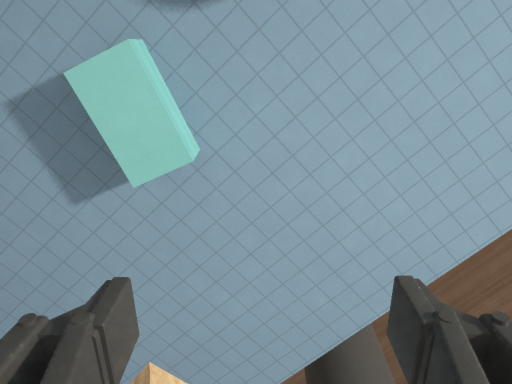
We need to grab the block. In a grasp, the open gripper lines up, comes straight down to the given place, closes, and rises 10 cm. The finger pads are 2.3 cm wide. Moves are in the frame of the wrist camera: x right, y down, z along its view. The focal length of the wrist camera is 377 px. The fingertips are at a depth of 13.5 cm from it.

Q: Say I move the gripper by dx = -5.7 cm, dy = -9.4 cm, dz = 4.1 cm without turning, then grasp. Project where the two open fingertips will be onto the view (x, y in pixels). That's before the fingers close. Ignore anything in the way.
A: [42, 80] and [236, 78]

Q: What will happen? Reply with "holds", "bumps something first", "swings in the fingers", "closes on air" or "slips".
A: holds
